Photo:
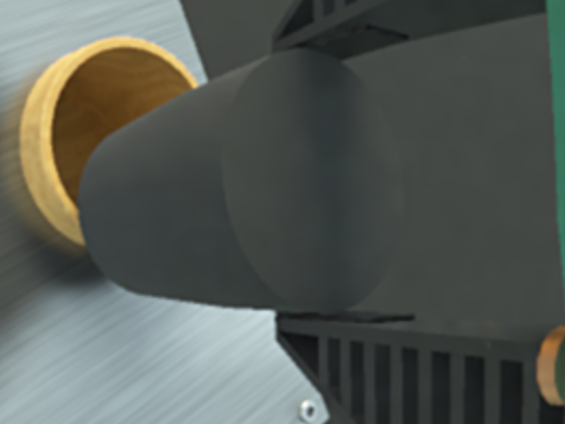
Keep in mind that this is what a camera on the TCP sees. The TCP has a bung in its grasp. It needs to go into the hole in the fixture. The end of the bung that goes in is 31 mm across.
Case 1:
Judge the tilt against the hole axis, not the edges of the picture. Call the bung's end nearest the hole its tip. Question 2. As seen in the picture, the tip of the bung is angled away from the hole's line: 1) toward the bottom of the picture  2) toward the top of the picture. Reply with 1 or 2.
1
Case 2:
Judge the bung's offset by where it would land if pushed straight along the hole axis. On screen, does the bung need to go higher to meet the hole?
Yes
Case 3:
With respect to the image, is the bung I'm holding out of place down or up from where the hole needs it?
down
